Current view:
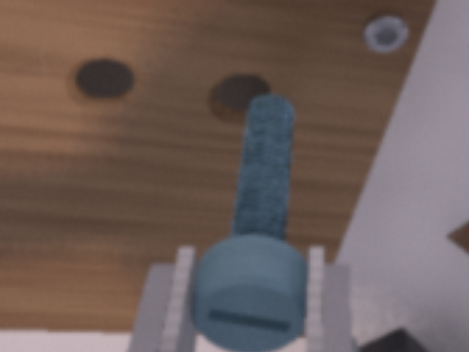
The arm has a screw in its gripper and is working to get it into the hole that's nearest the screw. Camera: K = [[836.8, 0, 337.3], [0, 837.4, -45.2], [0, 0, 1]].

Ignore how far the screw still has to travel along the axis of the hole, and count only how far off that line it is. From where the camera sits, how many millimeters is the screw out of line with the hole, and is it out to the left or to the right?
3.3 mm, to the right
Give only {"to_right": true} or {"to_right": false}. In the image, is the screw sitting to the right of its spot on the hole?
{"to_right": true}
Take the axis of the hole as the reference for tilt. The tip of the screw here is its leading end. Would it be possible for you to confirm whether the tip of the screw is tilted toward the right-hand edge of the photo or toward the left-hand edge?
It is tilted toward the right-hand edge.
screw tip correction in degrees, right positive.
-8
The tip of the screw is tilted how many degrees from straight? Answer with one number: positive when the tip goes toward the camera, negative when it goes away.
-5°
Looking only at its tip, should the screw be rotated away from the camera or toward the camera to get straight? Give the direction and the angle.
Toward the camera, 5°
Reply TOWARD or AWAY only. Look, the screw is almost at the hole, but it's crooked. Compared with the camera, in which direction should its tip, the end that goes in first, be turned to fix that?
TOWARD
